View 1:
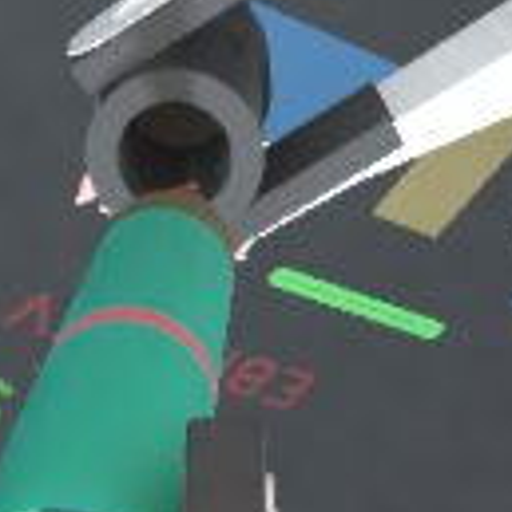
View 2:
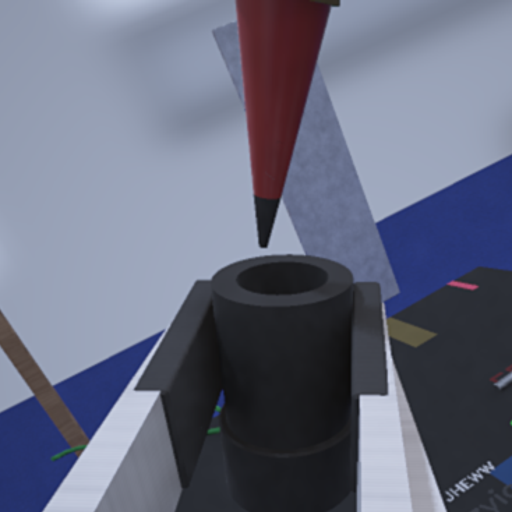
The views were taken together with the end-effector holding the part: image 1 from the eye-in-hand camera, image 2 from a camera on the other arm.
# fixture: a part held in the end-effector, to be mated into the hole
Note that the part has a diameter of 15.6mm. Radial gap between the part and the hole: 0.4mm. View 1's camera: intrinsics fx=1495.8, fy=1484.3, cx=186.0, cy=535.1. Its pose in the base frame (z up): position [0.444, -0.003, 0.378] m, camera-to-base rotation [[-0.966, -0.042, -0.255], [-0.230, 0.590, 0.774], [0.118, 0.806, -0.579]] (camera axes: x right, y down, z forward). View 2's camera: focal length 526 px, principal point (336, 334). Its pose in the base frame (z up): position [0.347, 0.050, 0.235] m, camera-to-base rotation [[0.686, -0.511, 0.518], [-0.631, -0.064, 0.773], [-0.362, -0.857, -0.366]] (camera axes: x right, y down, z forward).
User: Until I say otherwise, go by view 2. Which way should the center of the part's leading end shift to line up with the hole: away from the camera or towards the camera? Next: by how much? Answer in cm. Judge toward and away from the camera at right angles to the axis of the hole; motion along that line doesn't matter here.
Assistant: 0.03 cm away

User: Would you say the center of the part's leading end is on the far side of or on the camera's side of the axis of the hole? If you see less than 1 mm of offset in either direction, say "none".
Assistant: none

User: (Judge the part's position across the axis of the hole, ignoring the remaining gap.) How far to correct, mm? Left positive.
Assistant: -3.1 mm

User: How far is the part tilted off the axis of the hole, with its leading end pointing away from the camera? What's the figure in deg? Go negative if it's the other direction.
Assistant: 4

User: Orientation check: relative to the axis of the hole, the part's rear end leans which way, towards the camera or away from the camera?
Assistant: towards

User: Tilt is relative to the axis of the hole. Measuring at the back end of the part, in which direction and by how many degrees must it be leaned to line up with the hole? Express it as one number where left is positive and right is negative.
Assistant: +8°

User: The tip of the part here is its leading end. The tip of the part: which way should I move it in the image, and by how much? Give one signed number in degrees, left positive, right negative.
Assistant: -8°
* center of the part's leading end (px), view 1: (189, 187)
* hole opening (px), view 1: (174, 158)
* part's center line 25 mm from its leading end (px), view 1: (176, 232)
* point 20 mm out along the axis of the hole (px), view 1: (169, 211)
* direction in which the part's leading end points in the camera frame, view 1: [0.07, -0.43, 0.90]
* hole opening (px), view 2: (282, 277)
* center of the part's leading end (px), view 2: (263, 246)
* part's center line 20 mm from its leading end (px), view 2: (273, 124)
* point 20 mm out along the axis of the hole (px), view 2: (277, 160)
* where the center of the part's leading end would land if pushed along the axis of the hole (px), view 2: (265, 278)
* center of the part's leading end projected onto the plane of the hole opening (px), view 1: (190, 172)

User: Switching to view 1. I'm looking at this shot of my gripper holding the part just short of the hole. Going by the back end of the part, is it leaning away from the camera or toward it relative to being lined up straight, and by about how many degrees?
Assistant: Toward the camera, 8°
